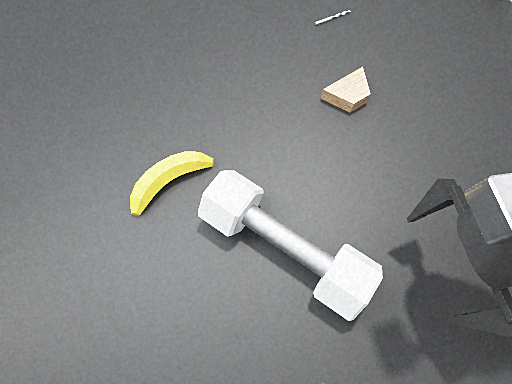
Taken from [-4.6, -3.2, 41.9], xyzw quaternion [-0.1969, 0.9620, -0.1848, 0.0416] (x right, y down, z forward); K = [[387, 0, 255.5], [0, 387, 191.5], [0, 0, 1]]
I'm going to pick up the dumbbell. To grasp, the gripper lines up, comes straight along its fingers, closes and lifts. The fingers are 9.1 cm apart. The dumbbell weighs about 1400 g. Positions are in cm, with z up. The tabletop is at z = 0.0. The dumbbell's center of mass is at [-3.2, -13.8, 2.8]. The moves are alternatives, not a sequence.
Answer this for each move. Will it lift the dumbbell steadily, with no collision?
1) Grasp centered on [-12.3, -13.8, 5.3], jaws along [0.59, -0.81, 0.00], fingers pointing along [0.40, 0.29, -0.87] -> No
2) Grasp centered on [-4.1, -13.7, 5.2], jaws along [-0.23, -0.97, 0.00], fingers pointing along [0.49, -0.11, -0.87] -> No
